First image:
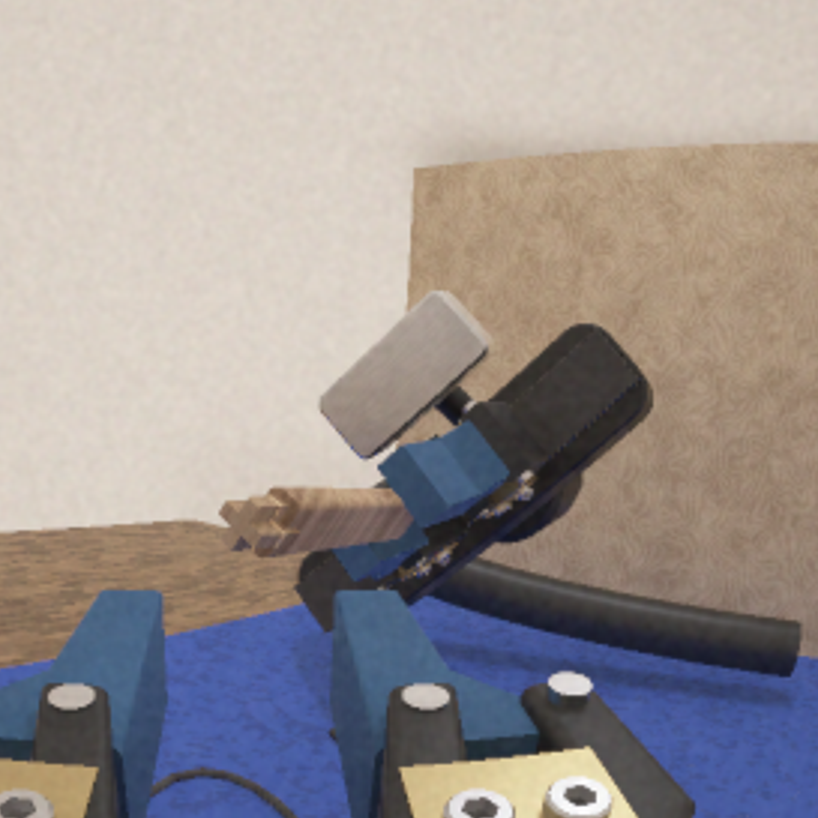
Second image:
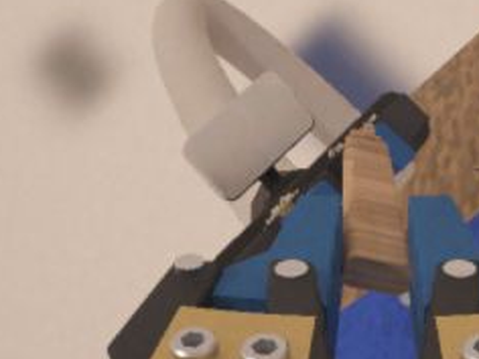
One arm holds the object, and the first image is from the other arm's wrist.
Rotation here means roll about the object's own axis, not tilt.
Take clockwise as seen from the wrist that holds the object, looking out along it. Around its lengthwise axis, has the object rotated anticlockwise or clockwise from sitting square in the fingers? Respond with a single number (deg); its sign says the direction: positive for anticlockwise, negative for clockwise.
-16
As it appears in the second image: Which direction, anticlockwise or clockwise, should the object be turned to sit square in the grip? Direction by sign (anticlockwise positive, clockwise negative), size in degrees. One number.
16
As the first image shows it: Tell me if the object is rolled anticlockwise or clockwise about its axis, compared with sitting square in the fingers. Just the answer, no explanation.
anticlockwise
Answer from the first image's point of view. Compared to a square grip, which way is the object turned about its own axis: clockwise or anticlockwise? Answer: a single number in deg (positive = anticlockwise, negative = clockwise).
16
